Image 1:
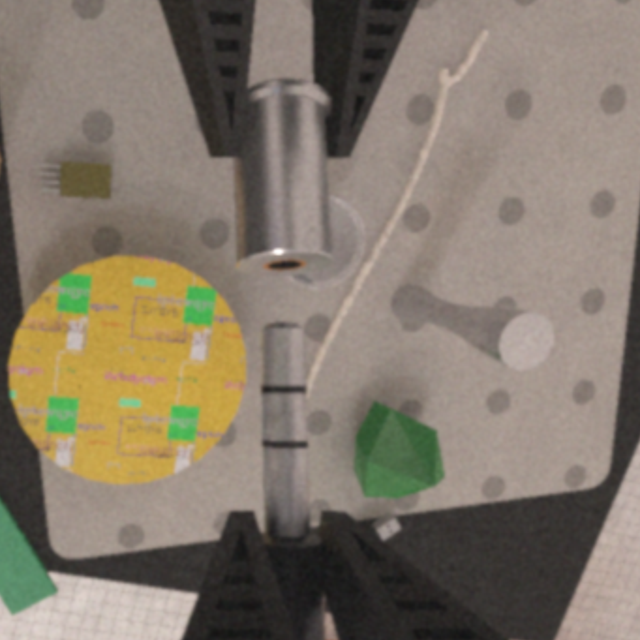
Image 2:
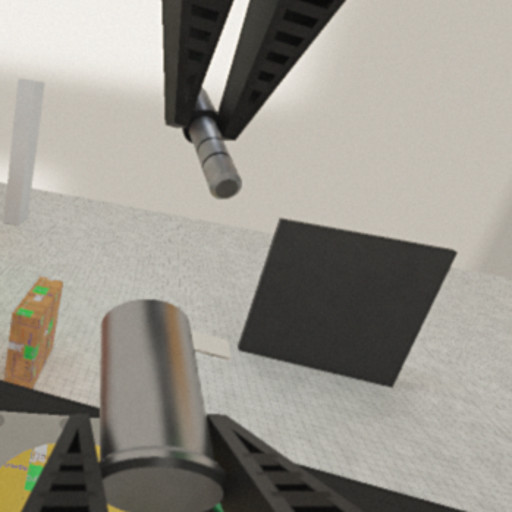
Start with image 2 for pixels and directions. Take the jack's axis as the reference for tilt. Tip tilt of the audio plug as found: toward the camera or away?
As found, the tip is tilted 3° toward the camera.

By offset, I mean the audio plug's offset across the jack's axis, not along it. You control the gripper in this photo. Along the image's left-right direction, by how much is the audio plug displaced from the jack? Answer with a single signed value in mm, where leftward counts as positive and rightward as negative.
-21 mm

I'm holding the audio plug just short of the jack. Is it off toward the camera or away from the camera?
It's off toward the camera.

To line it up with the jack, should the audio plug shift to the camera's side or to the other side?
the other side
